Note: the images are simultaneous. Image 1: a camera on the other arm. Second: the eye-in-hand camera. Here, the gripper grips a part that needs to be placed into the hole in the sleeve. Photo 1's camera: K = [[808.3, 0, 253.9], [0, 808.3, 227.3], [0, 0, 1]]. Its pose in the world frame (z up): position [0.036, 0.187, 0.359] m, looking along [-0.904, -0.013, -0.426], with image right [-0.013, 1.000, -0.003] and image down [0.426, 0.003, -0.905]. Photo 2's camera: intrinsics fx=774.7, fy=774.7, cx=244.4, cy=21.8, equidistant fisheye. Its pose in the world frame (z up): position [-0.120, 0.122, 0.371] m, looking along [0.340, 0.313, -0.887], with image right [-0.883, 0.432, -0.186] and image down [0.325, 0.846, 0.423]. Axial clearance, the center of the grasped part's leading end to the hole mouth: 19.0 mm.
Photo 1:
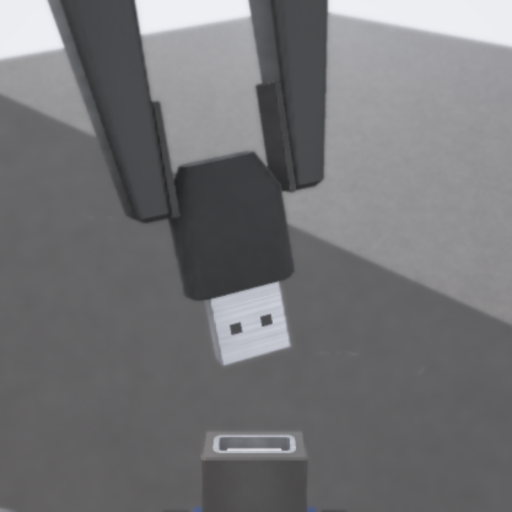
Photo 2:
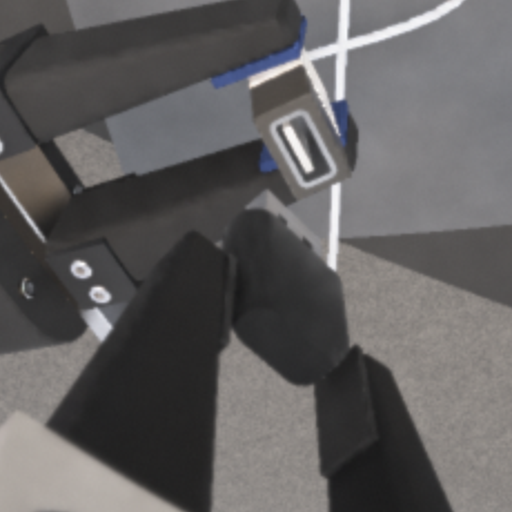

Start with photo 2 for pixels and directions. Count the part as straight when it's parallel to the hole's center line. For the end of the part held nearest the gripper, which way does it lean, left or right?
left
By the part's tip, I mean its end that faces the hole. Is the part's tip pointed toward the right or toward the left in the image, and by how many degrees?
Toward the right, 3°
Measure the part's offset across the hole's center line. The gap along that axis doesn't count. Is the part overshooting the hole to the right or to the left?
left
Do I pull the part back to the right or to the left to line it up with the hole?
right
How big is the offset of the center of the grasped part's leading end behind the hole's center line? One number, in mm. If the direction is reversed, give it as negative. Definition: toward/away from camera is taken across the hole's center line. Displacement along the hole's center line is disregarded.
+1
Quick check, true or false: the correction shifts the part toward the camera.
True
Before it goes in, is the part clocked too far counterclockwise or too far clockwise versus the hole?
counterclockwise
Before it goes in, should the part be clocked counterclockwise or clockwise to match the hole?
clockwise
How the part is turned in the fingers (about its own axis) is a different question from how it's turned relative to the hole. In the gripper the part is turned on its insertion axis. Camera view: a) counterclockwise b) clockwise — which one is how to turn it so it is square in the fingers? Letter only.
a
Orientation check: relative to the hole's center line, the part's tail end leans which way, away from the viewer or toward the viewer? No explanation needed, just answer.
Toward
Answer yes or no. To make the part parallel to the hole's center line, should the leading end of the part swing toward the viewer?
Yes
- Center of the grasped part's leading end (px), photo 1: (253, 353)
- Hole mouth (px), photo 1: (254, 444)
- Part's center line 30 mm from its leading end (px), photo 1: (220, 177)
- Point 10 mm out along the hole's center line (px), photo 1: (254, 391)
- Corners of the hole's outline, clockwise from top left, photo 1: (219, 437), (289, 437), (290, 450), (218, 450)
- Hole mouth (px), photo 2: (303, 149)
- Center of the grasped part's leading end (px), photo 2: (283, 224)
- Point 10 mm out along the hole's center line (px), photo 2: (310, 179)
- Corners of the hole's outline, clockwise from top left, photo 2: (274, 126), (302, 113), (332, 171), (305, 184)
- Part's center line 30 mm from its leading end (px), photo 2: (282, 333)
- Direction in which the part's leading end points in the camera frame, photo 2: [0.05, -0.18, 0.98]
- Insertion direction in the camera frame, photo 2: [-0.04, -0.33, 0.94]
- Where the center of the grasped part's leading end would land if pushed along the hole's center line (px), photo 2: (274, 162)
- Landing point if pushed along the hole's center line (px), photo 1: (253, 458)
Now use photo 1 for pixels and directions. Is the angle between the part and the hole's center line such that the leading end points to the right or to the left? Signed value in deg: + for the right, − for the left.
+10
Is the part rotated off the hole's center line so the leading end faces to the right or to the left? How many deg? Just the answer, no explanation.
Right, 10 degrees
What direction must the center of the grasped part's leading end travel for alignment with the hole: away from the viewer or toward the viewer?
Away
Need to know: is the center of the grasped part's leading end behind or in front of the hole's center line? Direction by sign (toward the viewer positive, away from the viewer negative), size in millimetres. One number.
+5
